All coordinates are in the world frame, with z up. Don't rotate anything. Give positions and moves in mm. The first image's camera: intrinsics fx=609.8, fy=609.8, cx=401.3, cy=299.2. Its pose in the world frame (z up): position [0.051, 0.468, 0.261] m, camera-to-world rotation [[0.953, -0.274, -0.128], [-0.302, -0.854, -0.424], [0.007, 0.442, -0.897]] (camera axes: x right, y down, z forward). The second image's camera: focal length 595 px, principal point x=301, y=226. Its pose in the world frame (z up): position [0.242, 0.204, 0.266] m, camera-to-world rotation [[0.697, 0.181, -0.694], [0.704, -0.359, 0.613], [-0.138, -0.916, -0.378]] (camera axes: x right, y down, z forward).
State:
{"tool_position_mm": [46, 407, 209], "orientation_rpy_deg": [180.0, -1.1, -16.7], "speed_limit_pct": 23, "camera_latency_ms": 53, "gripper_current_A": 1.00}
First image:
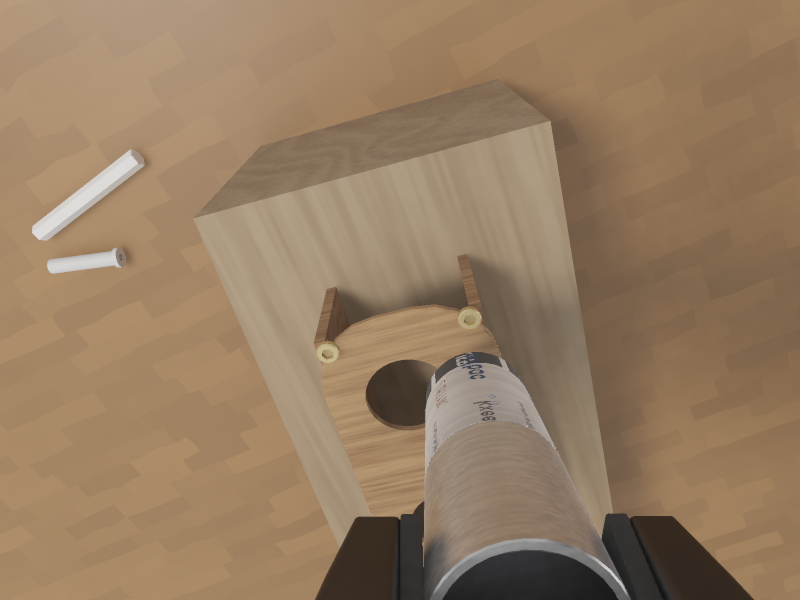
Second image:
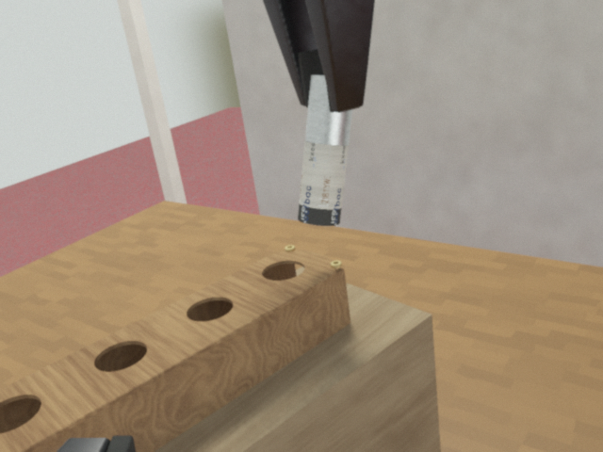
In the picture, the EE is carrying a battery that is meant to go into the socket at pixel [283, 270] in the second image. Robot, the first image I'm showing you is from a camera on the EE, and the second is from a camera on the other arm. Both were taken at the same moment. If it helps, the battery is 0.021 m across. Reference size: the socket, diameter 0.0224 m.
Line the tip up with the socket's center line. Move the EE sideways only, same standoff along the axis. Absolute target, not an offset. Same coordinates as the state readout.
[28, 395, 209]
